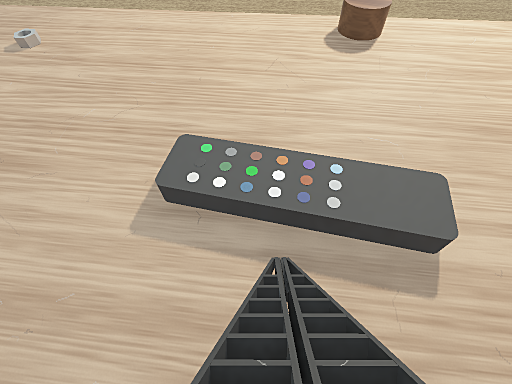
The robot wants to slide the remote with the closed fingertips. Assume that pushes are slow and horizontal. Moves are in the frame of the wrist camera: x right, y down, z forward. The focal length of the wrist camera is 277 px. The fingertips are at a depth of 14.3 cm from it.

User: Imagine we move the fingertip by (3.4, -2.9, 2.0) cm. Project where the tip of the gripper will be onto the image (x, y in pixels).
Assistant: (334, 204)

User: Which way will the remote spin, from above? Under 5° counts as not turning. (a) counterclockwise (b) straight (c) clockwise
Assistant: a

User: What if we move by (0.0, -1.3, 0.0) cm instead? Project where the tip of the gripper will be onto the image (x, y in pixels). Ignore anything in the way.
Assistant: (280, 236)

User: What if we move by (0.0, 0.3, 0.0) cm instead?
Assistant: (280, 267)
